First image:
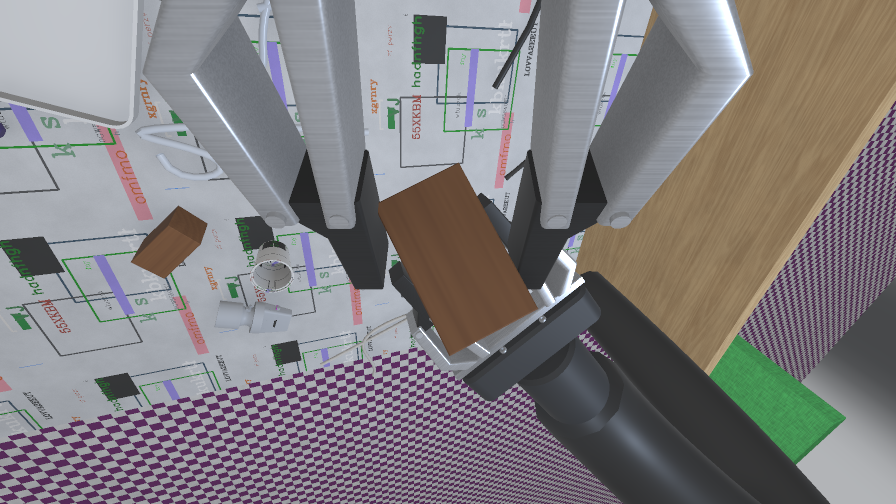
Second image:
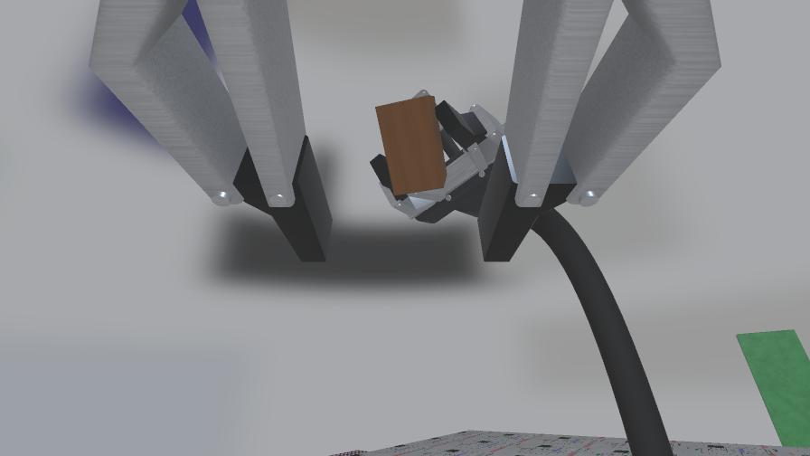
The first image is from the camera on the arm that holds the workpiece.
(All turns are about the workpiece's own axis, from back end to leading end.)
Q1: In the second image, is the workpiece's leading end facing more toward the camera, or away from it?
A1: toward
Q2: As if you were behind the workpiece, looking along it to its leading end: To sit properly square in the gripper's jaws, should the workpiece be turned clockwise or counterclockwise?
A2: clockwise
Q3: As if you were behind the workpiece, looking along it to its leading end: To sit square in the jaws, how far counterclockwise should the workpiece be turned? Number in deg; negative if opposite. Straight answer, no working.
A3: -27.4
